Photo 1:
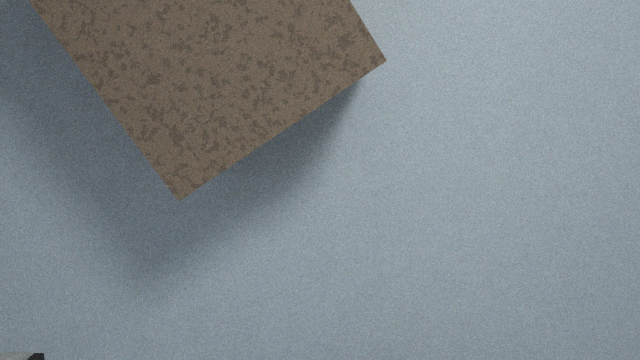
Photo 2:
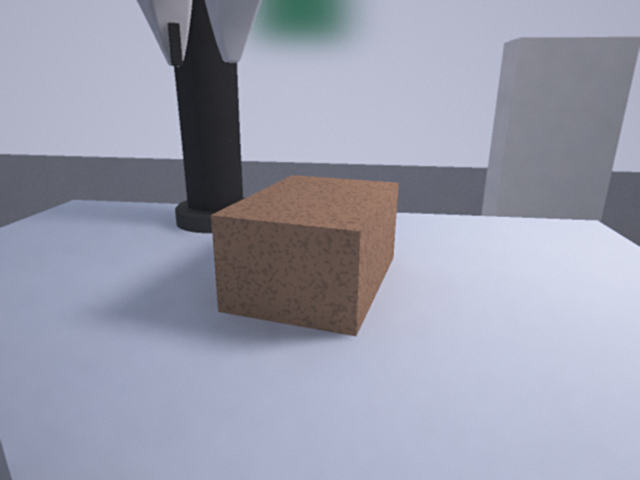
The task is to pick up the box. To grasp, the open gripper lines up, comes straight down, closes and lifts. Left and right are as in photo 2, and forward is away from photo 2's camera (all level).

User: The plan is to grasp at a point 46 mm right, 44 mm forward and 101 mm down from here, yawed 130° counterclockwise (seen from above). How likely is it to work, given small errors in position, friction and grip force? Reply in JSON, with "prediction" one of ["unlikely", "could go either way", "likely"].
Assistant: {"prediction": "unlikely"}
